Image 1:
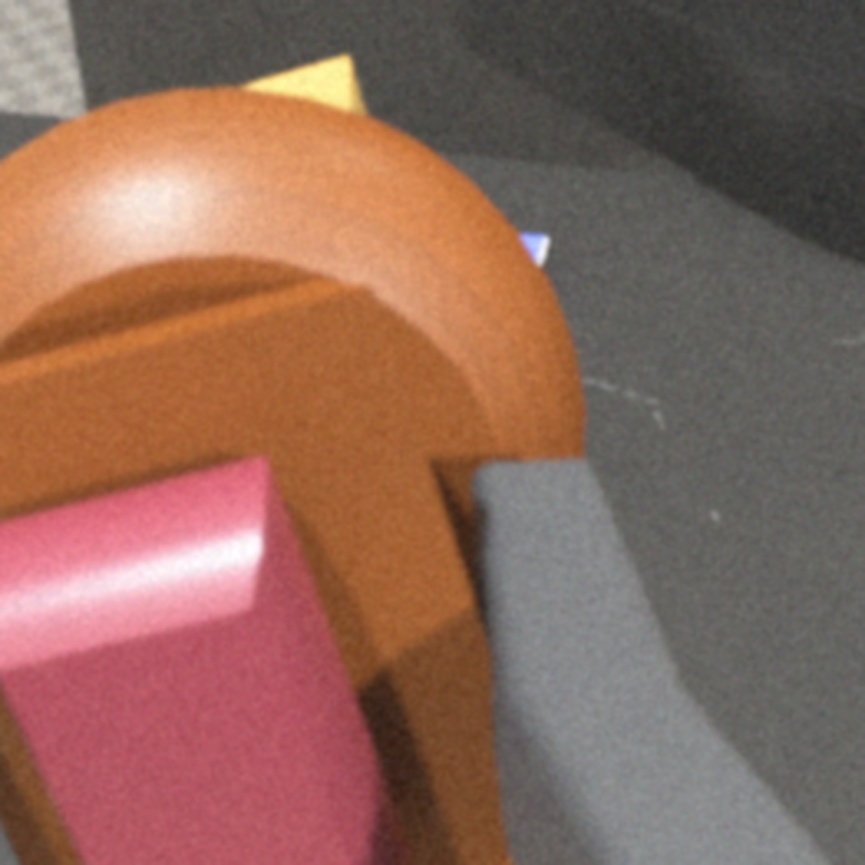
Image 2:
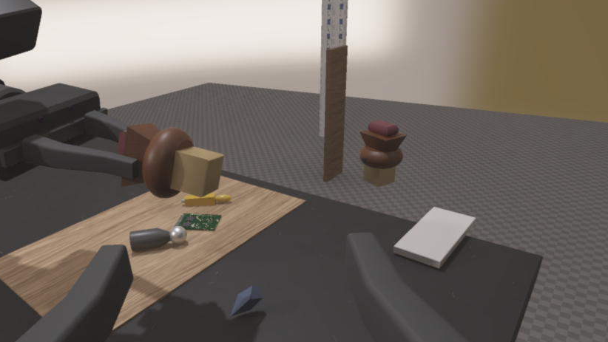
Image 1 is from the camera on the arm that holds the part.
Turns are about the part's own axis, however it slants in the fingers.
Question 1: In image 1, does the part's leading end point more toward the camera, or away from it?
away
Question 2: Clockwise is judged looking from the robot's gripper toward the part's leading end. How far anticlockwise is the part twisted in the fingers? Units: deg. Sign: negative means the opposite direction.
14
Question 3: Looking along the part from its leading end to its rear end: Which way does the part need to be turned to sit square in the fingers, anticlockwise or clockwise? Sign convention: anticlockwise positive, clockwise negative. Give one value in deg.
14
